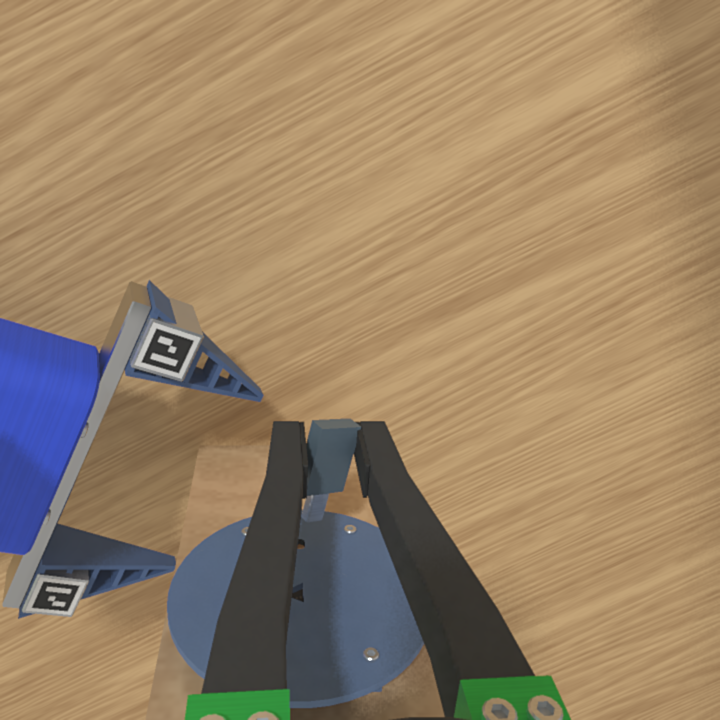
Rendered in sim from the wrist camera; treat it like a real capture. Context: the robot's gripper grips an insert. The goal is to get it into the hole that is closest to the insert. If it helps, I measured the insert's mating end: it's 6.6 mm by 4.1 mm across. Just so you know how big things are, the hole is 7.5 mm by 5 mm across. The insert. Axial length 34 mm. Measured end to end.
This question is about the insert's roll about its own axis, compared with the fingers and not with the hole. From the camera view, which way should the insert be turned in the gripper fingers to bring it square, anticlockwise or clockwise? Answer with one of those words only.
clockwise

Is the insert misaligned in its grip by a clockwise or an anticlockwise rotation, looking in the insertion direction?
Anticlockwise

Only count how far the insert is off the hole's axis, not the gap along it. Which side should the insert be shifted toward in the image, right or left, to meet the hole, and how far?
Left, 5.6 mm

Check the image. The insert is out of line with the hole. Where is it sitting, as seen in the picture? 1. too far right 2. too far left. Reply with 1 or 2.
1

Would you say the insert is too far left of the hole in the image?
No

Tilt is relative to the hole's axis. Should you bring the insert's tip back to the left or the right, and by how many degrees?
The right, 11°

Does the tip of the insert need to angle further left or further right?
Further right

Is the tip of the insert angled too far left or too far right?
Too far left

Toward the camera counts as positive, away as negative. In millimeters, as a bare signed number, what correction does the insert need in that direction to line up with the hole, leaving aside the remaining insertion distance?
1.3

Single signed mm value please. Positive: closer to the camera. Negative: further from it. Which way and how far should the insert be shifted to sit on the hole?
1.3

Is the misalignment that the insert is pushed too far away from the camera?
Yes

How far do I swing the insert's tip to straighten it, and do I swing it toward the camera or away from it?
5°, away from the camera

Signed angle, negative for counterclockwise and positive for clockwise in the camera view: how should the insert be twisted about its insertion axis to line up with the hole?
28°
